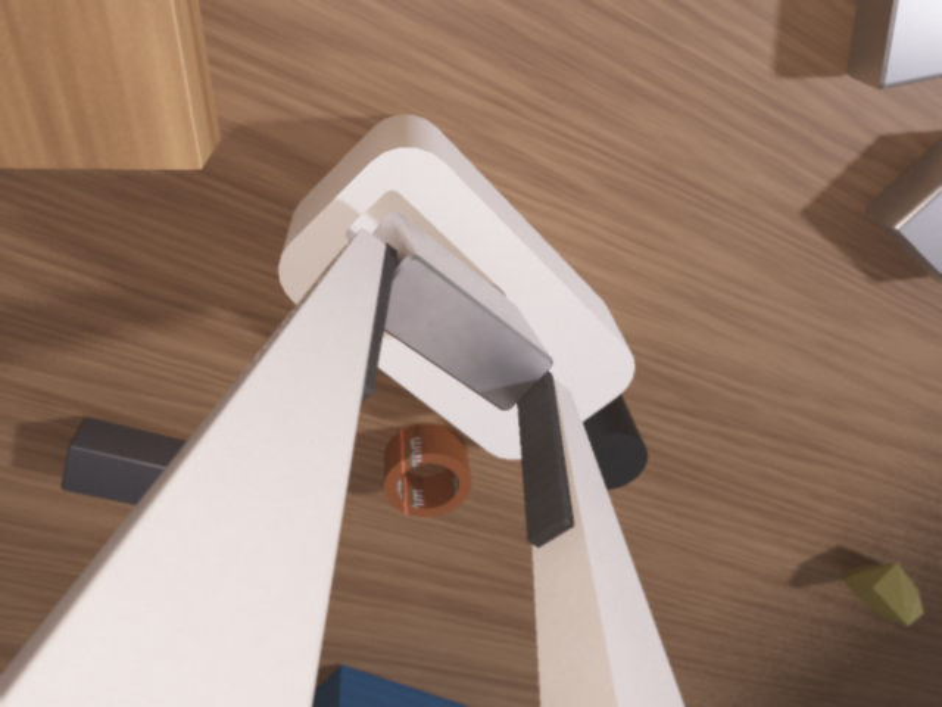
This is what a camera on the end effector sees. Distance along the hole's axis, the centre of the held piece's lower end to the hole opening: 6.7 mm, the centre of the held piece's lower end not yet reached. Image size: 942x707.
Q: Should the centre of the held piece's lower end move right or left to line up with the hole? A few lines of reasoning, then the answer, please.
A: Leading end at x=437, y=285, hole at x=429, y=267
Gap along the axis ≈ 6.7 mm
Pushed straight in, it lands at x=435, y=268
Its miss has a component of 6.1 px right
Scale that way ≈ 5.35 px/mm
Offset = 6.1 / 5.35 = 1.1 mm
Answer: left
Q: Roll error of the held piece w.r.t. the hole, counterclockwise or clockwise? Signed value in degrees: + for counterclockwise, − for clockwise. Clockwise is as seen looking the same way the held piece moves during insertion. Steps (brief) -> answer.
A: Across its leading end, its midline runs from x=418, y=307 to x=457, y=262
Matched to the hole, that would run from x=416, y=306 to x=459, y=263
So it's rolled about 4° counterclockwise
Answer: 4
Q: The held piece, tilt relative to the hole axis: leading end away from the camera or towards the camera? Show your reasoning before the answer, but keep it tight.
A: If it were straight, the held piece would be seen about 29° from end-on
It's seen about 25° from end-on
Its back end leans 29 - 25 = 4° towards the camera, so its leading end points away from the camera
Answer: away
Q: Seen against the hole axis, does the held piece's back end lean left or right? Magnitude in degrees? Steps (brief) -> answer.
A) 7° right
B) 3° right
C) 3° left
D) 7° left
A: Leading end at x=437, y=285
20 mm back along its center line: x=461, y=335
If it were straight, that would be at x=445, y=346
The difference has a component of 17.0 px right
At about 6.45 px/mm, that's 17.0 / 6.45 = 2.6 mm
Its back end leans asin(2.6 / 20) = 7° that way, so its leading end points left
Answer: A
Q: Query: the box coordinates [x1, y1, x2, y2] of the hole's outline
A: [341, 185, 510, 338]
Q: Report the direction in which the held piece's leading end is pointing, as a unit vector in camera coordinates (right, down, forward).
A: [-0.22, -0.47, 0.85]
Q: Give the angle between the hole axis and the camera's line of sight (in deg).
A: 27°
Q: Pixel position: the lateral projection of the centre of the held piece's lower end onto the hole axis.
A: x=431, y=284
